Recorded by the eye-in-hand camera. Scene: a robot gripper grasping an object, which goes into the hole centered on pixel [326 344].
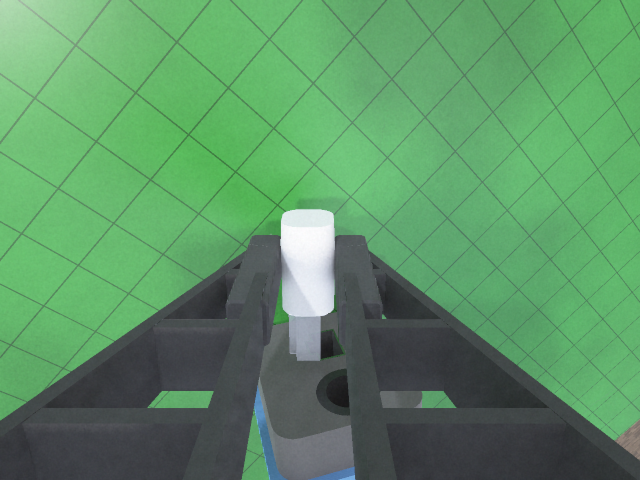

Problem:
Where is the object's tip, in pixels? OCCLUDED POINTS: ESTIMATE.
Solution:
(308, 349)

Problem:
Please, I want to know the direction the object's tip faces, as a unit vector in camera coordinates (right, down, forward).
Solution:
[0.00, 0.94, 0.35]

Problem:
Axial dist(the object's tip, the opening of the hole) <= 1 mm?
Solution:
No

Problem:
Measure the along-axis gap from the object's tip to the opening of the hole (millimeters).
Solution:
6.6 mm

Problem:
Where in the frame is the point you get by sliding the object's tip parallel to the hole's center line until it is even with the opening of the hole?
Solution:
(310, 366)

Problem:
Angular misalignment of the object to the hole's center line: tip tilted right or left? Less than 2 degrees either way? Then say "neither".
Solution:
Left

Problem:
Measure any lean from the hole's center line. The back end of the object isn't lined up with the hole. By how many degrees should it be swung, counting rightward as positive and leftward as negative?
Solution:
-3°

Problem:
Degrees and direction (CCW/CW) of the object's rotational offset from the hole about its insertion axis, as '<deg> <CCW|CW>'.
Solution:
15 CW

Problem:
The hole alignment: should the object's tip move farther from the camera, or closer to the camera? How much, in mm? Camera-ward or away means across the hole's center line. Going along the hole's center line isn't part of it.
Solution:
Farther, 9.8 mm

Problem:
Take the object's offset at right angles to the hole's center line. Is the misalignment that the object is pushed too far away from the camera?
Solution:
No

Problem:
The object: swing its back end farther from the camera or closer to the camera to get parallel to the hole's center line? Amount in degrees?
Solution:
Closer, 7 degrees
